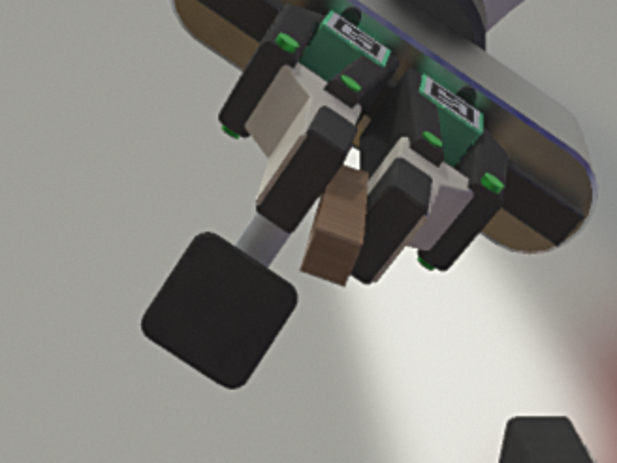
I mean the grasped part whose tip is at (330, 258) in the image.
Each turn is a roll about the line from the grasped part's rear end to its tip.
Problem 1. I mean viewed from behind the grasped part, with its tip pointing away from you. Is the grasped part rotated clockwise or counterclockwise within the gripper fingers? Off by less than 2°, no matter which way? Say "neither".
Clockwise
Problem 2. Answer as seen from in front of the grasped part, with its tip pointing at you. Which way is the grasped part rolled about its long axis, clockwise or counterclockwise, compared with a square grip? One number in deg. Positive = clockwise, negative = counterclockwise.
-14
